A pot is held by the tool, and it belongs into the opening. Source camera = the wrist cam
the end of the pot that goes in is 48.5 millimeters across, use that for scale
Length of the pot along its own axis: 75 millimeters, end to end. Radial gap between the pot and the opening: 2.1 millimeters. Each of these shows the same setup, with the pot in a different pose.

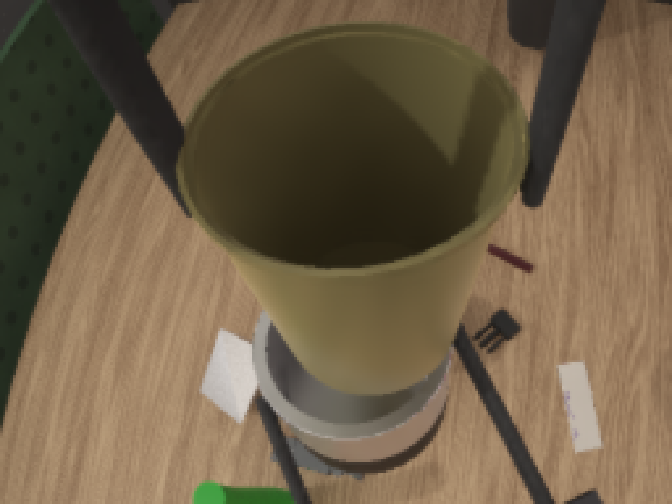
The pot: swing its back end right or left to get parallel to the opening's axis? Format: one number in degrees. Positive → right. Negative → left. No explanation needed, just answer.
-2
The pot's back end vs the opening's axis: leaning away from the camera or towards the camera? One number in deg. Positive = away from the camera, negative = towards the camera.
-1
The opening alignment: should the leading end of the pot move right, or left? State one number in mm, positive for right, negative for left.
-8
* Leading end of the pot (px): [371, 312]

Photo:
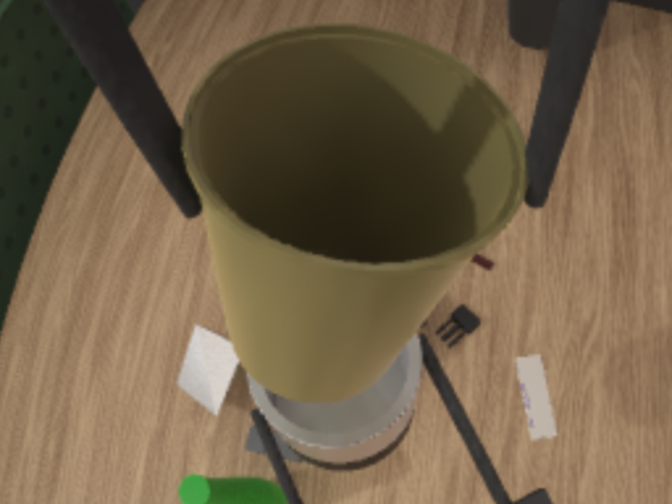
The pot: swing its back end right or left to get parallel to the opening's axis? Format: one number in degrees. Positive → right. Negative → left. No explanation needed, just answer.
-12
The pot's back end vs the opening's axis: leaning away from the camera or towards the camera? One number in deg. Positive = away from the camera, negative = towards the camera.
1
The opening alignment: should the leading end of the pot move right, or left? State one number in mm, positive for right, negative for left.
2
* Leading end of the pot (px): [315, 320]

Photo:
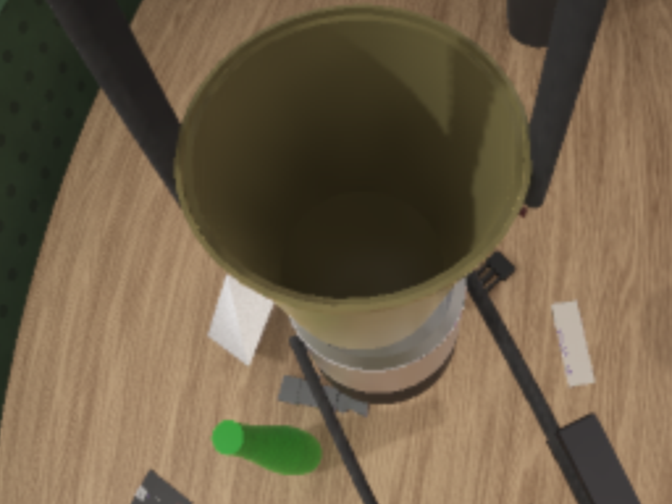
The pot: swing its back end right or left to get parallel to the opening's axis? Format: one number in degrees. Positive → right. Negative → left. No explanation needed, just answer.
-2
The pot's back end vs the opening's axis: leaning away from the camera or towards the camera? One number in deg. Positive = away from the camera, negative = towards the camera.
-9
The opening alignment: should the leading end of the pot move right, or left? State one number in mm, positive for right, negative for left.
3
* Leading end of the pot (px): [362, 266]

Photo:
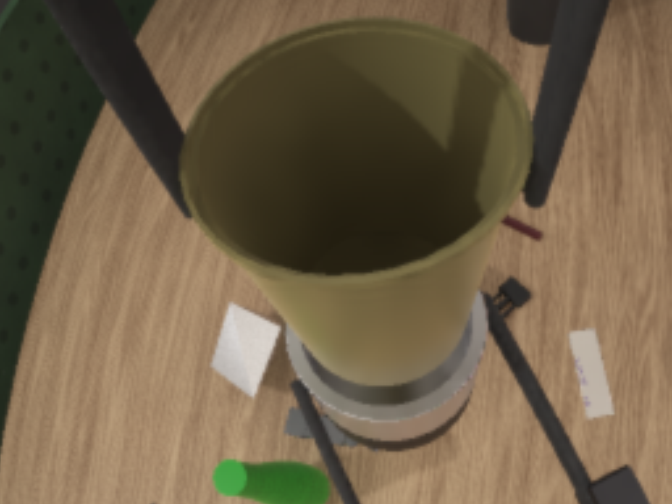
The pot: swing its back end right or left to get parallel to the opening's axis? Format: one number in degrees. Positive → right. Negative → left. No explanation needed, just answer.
0
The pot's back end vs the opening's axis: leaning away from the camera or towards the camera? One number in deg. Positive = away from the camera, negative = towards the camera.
0
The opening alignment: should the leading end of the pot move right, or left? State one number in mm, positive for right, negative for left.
0
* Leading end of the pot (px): [382, 303]

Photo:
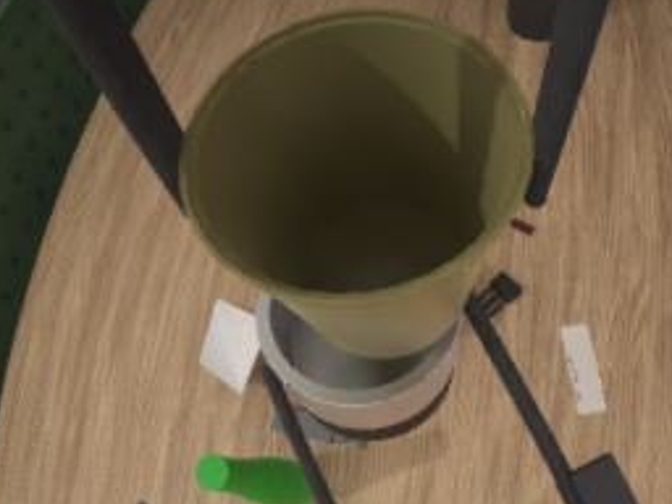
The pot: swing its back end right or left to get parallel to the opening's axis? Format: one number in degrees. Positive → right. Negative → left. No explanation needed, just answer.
2
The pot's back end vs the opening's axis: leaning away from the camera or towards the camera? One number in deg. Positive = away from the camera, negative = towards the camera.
-8
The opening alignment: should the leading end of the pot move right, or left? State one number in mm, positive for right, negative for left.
-9
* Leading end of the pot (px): [384, 275]

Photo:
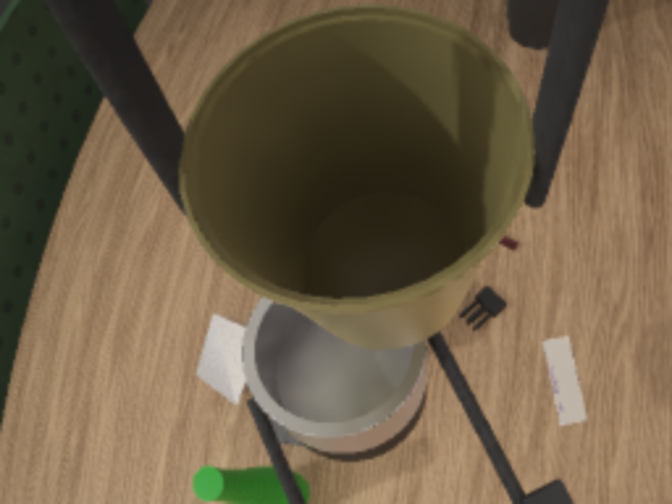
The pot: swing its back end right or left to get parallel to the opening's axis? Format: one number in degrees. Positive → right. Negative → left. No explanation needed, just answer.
3
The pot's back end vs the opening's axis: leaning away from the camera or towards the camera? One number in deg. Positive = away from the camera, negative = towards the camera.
-10
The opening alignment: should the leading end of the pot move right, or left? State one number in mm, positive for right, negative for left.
-22
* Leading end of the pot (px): [385, 266]

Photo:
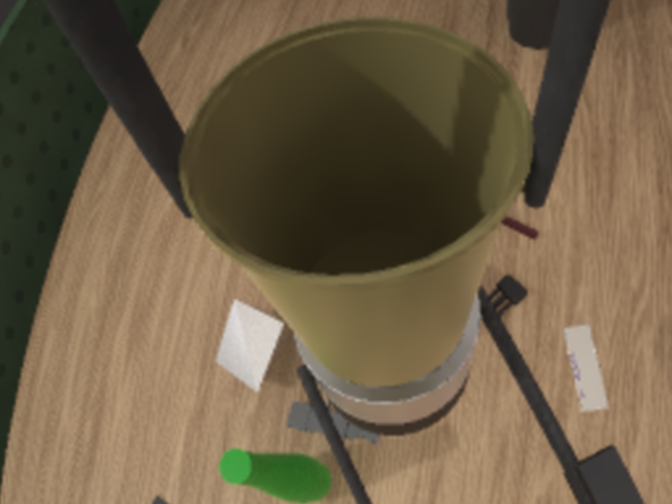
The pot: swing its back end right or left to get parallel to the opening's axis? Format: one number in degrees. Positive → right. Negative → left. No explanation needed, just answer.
0
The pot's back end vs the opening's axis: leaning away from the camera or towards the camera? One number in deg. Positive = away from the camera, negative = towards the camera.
0
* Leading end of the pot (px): [382, 303]

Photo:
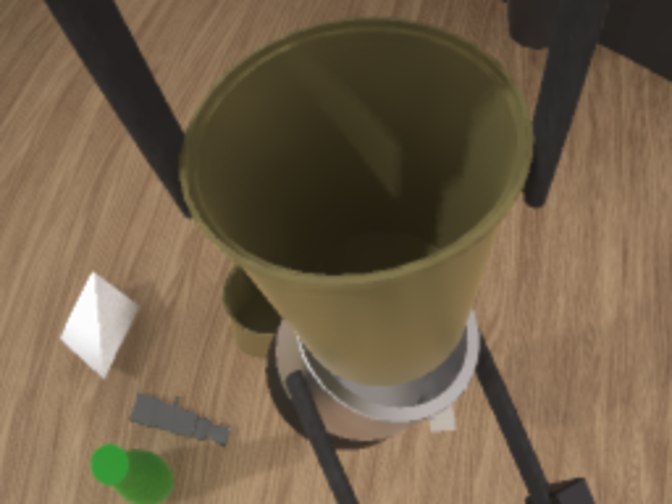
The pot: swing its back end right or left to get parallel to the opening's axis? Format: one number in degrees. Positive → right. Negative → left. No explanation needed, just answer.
25
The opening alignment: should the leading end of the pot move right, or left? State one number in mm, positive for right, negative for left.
10
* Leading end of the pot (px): [382, 303]
